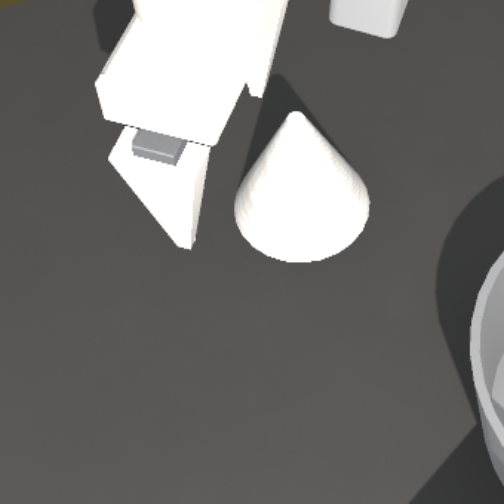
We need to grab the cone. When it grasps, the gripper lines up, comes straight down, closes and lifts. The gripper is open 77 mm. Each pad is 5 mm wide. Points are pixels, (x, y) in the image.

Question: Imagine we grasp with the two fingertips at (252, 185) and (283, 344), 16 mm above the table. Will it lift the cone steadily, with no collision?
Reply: No.
